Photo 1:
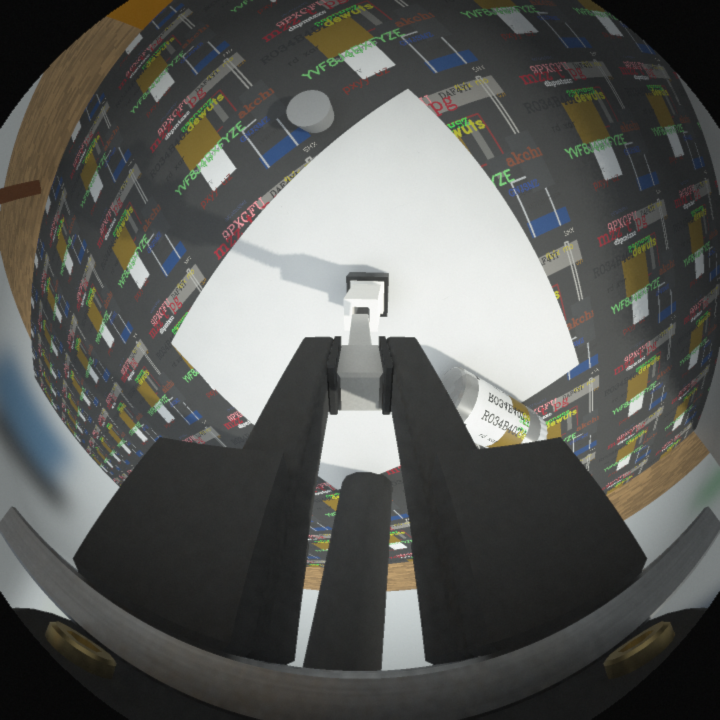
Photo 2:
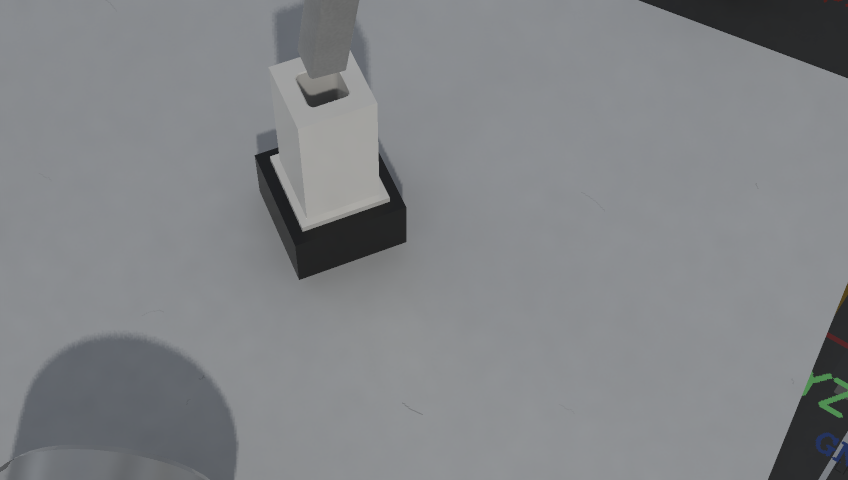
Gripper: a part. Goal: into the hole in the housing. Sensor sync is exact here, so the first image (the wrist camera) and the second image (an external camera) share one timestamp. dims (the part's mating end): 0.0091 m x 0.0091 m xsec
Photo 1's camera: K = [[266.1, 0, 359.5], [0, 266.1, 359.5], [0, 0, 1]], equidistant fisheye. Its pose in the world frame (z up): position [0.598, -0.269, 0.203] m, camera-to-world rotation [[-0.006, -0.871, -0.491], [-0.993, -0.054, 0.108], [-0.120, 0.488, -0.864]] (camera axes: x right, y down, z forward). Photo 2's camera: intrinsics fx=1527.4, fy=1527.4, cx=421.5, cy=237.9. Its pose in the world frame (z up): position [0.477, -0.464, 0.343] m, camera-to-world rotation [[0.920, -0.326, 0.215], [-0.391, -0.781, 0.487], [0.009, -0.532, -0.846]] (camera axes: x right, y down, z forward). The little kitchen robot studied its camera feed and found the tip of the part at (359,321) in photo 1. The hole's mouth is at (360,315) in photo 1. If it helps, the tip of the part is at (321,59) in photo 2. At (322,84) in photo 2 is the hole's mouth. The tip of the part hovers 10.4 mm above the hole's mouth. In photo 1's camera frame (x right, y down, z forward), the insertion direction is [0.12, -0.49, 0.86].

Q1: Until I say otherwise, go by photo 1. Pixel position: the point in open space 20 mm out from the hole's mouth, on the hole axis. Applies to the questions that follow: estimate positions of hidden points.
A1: (356,328)
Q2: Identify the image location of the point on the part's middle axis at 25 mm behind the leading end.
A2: (359,336)
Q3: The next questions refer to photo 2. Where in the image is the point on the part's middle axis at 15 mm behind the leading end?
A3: (328,21)
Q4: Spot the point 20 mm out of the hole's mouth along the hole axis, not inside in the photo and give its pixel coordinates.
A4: (318,30)
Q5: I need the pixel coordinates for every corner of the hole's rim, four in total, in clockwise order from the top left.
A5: (294,75), (335,62), (351,94), (309,107)
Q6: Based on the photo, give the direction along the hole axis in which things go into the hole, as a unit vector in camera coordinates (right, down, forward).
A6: [-0.01, 0.53, 0.85]
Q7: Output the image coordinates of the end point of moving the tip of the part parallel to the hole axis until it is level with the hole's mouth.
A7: (323,87)
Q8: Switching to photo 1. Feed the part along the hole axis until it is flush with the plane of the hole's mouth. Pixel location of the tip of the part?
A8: (362,315)
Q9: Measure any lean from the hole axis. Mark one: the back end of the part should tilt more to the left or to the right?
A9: left
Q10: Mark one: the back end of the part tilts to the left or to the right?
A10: right
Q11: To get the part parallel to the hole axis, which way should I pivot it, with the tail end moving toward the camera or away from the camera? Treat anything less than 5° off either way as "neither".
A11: away
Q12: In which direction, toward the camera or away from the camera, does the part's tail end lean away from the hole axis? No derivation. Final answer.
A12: toward
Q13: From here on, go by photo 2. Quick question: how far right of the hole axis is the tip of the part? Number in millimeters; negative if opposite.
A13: 0.3
